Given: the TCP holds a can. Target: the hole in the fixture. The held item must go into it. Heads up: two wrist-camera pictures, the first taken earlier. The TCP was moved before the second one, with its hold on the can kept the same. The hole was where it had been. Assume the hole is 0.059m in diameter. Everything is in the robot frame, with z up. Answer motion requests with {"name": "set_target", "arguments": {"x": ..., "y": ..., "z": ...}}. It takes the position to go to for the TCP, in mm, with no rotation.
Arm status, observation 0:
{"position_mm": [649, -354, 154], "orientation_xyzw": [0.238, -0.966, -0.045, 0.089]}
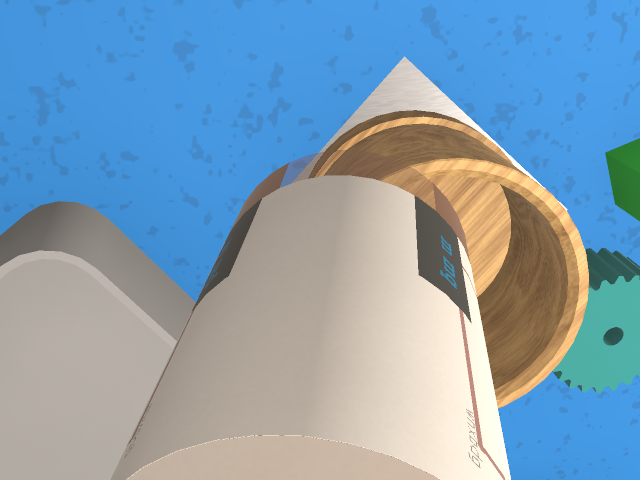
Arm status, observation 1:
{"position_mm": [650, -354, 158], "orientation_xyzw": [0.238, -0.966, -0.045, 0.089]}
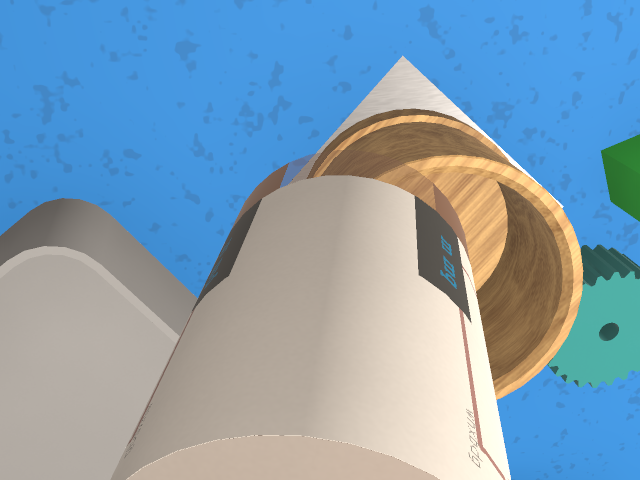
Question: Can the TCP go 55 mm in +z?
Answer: {"name": "set_target", "arguments": {"x": 650, "y": -354, "z": 213}}
